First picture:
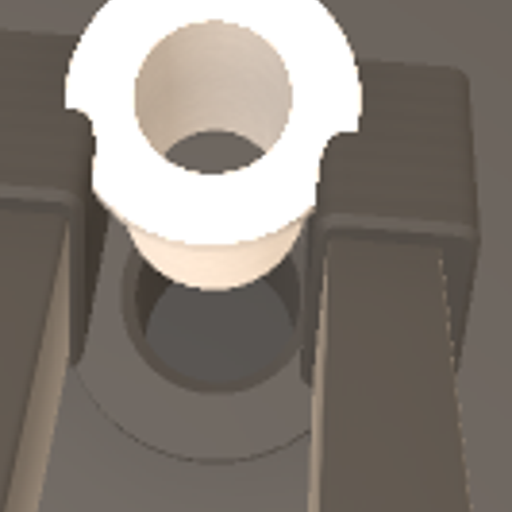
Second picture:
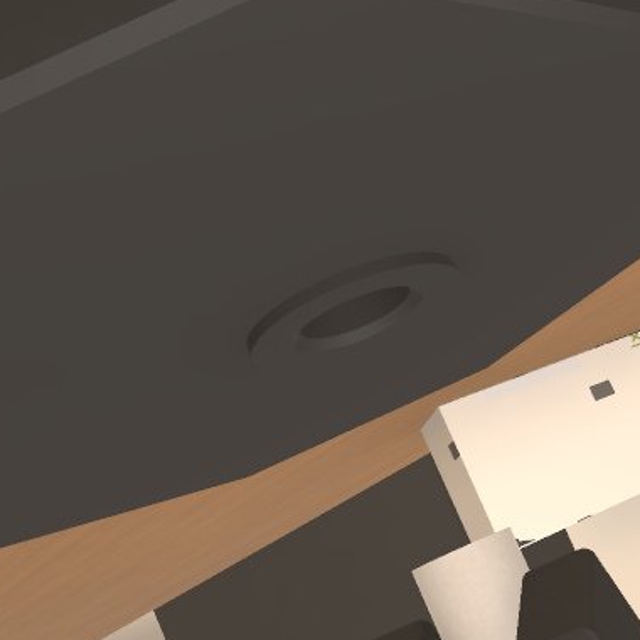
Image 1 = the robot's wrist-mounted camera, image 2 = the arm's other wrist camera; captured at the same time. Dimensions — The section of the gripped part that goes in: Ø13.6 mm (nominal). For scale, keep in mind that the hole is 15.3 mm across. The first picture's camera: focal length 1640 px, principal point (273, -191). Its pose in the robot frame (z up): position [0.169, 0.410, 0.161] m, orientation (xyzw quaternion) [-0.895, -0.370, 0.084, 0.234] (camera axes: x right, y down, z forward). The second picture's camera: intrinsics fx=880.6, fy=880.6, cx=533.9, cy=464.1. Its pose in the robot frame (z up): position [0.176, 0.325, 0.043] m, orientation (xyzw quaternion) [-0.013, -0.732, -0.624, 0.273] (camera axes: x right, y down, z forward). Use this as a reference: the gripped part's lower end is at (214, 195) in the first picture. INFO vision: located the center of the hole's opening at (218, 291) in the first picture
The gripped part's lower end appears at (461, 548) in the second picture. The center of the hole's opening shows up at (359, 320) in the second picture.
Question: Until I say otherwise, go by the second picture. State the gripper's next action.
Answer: It's lined up and straight, so slide it straight in.
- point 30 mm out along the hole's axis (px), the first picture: (215, 201)
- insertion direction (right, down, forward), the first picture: [-0.02, 0.48, 0.88]
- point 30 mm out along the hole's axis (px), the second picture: (453, 531)
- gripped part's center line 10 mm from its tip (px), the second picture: (493, 621)
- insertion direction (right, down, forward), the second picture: [-0.41, -0.91, 0.07]
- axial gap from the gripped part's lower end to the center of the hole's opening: 3.24 cm
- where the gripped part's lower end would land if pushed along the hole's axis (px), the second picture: (358, 320)
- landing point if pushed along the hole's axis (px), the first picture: (217, 294)
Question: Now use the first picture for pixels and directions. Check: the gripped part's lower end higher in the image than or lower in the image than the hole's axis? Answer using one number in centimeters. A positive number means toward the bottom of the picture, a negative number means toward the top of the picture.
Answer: 0.02
